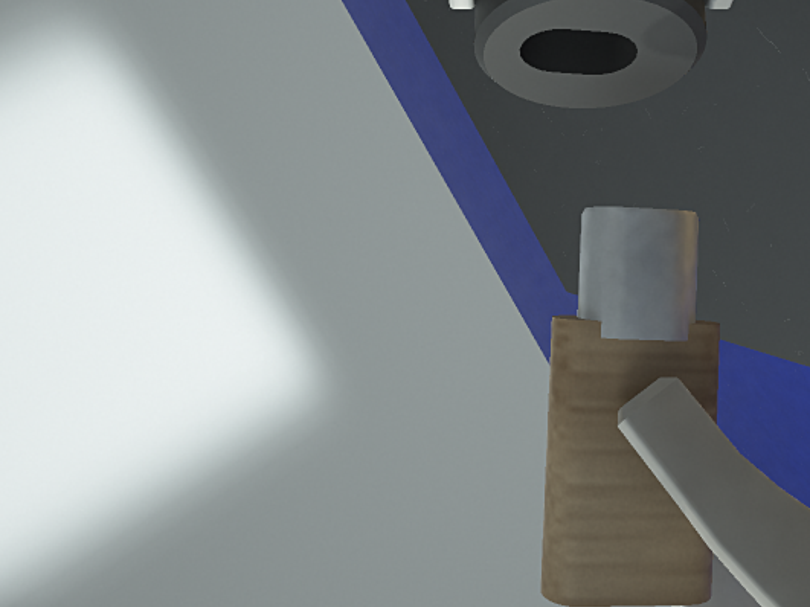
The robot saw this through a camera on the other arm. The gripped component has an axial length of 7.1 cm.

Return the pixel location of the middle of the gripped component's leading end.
(640, 210)
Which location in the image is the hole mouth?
(578, 53)
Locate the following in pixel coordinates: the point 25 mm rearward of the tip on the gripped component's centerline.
(635, 342)
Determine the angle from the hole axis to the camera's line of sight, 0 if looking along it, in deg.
59
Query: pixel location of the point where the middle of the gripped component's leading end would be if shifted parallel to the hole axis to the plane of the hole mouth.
(633, 51)
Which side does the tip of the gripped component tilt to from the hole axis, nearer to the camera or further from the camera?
nearer
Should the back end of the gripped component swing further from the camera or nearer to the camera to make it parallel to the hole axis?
nearer
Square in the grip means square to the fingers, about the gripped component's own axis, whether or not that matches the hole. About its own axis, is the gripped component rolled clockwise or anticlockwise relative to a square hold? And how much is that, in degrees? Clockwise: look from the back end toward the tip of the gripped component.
0°
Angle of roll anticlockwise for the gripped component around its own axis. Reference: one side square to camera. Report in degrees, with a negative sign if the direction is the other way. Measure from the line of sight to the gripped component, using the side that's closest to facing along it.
-16
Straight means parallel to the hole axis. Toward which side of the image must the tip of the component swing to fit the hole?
Left
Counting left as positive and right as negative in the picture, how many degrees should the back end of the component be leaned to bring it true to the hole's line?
-4°
